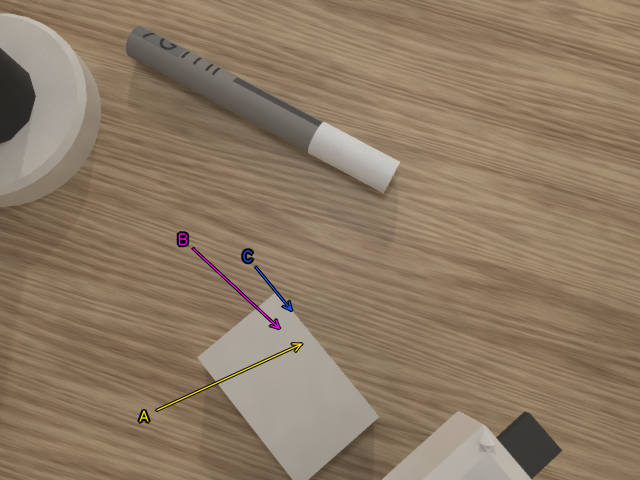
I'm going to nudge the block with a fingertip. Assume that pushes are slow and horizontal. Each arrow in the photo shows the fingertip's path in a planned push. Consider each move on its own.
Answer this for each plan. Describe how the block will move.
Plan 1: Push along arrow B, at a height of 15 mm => It slides, and turns clockwise by about 10° (seen from above).
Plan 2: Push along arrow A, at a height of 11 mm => It slides, and turns clockwise by about 55° (seen from above).
